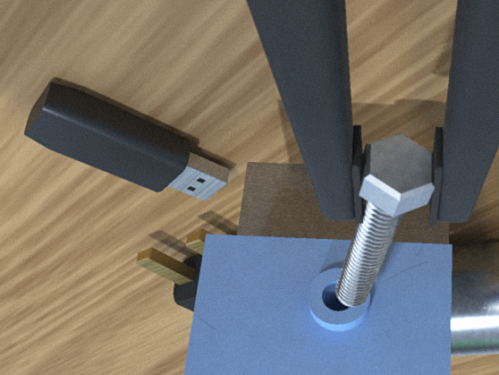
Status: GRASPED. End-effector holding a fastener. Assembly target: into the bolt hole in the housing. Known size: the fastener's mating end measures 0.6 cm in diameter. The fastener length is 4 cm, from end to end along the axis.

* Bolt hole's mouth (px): [338, 295]
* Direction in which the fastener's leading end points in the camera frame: [-0.21, 0.40, 0.89]
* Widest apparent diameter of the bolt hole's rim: 34 px
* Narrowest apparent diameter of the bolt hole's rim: 30 px
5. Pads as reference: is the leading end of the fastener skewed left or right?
Left
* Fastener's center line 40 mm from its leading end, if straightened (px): [339, 162]
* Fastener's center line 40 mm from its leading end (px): [400, 164]
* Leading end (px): [351, 292]
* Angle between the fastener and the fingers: 12 degrees
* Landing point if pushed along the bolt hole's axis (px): [353, 312]
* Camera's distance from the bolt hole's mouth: 14.7 cm
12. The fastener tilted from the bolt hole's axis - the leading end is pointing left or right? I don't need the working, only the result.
Left
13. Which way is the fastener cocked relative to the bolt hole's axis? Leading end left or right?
Left
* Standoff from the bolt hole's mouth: 9.0 mm
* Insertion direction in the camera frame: [-0.01, 0.40, 0.92]
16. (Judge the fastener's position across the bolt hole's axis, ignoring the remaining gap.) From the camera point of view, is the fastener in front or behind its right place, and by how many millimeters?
In front, 3.8 mm
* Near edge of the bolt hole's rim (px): [340, 311]
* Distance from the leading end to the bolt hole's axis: 4.5 mm
